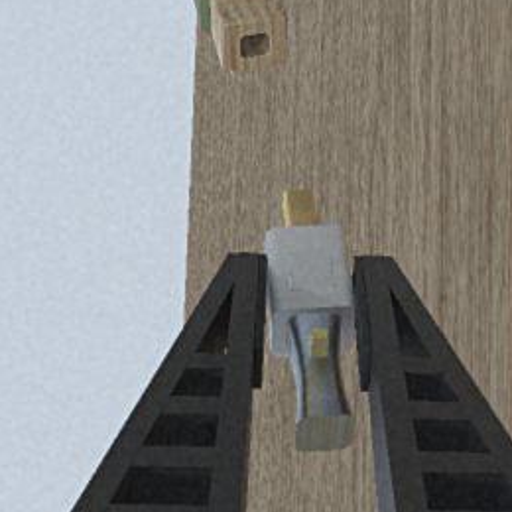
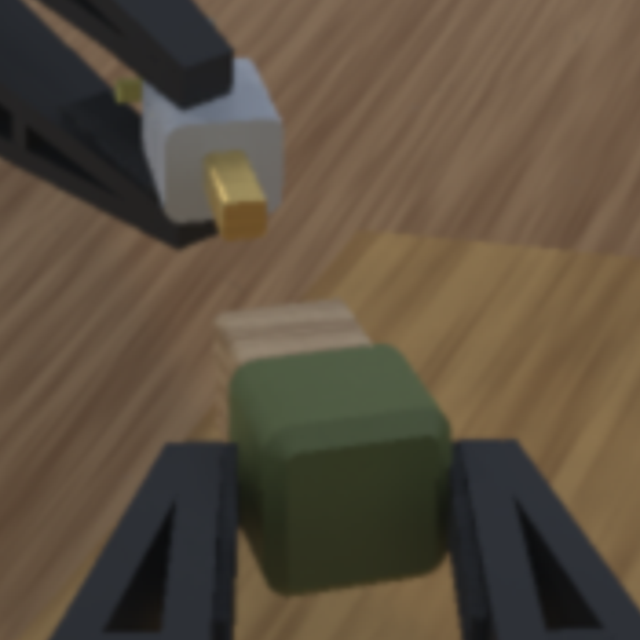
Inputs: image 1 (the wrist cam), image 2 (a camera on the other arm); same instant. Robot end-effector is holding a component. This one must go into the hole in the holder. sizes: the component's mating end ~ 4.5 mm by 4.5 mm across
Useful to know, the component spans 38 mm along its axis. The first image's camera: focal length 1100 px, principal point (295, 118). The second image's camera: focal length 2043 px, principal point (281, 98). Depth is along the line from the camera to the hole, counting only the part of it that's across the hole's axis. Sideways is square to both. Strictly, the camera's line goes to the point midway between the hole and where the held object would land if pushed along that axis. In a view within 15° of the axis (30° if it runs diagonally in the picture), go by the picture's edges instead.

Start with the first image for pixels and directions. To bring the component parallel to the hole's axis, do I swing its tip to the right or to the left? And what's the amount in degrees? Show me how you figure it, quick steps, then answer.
Tip at (298, 198)
30 mm back along its center line: (318, 379)
If it were straight, that would be at (353, 371)
The difference has a component of 35.6 px to the left
At about 7.74 px/mm, that's 35.6 / 7.74 = 4.6 mm
Its tail end leans asin(4.6 / 30) = 9° that way, so its tip points to the right
=> 9° left

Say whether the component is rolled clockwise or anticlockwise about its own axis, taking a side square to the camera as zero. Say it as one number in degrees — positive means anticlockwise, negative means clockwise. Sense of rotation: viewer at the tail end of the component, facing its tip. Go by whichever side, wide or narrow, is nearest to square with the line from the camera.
-6

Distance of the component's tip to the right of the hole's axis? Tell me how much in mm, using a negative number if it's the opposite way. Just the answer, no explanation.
-1.0

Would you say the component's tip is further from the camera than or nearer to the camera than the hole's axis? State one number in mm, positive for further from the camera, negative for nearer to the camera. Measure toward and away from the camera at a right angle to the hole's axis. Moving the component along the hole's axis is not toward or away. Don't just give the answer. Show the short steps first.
The first image: tip at (298, 198), hole at (255, 46)
The second image: tip at (244, 220), hole at (279, 364)
Let g be the gap along the axis, d the offset away from the first image's camera, and s the offset to the right in the first image
s ≈ -1.0 mm
In the first image it looks 23.4 mm out along the axis: 0.68 g + 0.73 d = 23.4
In the second image it looks 13.4 mm out along the axis: 0.5 g - 0.54 d - 0.67 s = 13.4
Solving: g = 29.9 mm, d = 4.2 mm
=> 4.2
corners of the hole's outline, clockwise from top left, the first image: (240, 36), (269, 32), (269, 54), (240, 59)
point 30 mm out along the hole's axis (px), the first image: (299, 180)
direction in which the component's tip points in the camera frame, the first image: [-0.09, -0.73, 0.68]
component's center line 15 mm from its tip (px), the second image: (214, 144)
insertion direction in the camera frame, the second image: [0.25, 0.32, -0.91]
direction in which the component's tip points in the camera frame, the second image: [0.22, 0.46, -0.86]
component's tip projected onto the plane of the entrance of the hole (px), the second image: (329, 357)
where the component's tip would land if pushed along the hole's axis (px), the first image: (255, 64)

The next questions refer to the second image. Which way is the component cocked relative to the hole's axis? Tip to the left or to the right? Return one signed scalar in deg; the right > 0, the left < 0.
-5

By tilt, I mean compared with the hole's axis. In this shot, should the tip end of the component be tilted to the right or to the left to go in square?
It should be tilted to the right.
